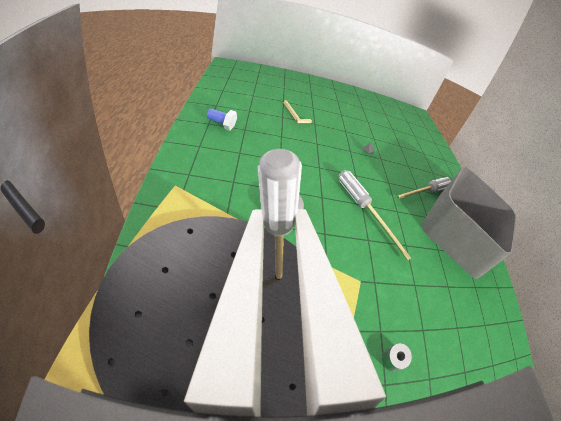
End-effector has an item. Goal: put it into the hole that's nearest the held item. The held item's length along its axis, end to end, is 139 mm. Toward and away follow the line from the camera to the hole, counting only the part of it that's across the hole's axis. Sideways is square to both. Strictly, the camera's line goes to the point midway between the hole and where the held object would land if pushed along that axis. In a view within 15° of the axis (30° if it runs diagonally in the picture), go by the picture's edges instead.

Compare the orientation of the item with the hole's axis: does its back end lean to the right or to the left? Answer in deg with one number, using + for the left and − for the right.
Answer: 14

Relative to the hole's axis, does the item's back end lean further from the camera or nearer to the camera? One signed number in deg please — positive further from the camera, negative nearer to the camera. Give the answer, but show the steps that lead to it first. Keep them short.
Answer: Tip at (279, 276)
50 mm back along its center line: (279, 250)
If it were straight, that would be at (304, 250)
The difference has a component of 15.2 px nearer to the camera
At about 1.18 px/mm, that's 15.2 / 1.18 = 12.9 mm
Its back end leans asin(12.9 / 50) = 15° that way, so its tip points further from the camera
Answer: -15

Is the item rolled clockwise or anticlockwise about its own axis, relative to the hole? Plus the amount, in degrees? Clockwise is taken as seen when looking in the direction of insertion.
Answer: Unclear from this view: somewhere between 13 degrees anticlockwise and 55 degrees anticlockwise. I'd look again from closer, or from another side.

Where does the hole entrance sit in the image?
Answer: (278, 277)

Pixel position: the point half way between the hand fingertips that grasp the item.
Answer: (279, 212)

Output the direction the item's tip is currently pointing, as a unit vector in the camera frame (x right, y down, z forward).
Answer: [0.00, 0.56, 0.83]

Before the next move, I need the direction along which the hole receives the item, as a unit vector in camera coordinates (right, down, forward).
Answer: [-0.35, 0.56, 0.75]

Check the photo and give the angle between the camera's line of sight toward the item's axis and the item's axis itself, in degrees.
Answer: 20 degrees

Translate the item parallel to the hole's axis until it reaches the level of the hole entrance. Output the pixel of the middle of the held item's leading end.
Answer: (278, 277)

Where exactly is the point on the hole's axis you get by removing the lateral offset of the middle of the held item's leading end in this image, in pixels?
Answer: (278, 276)
